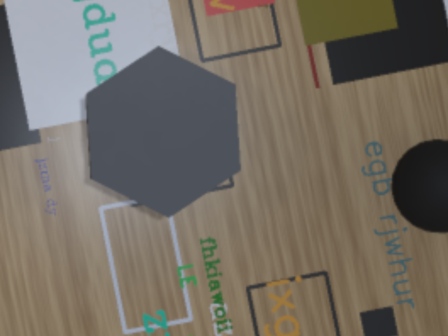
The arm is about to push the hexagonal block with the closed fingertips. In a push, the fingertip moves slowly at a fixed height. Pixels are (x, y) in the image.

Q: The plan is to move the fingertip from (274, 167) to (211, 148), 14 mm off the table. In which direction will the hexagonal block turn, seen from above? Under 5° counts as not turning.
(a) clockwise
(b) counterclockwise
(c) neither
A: c
